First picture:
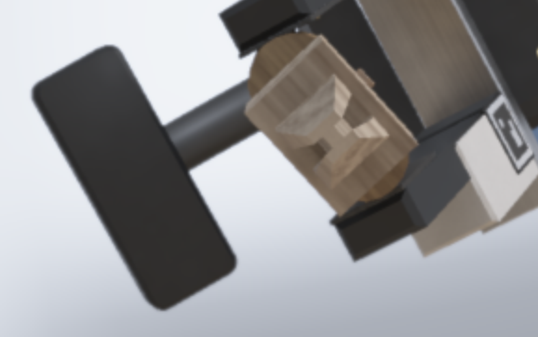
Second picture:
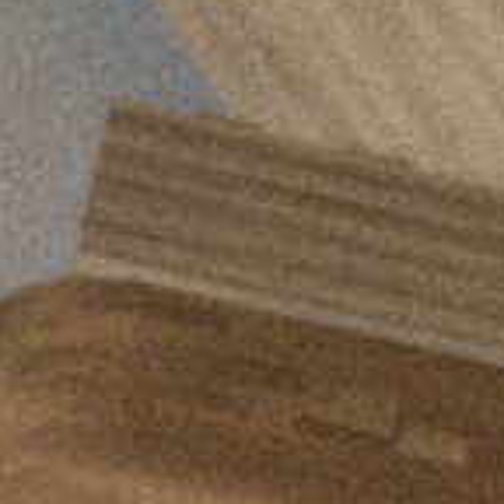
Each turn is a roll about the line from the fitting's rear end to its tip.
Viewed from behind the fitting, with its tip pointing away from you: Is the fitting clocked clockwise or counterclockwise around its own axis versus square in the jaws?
Clockwise
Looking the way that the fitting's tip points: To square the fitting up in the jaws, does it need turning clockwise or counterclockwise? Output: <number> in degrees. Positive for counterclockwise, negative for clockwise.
+14.0
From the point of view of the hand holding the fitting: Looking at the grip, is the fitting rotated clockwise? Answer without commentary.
Yes
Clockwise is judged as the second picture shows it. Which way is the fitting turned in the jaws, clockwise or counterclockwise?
Clockwise
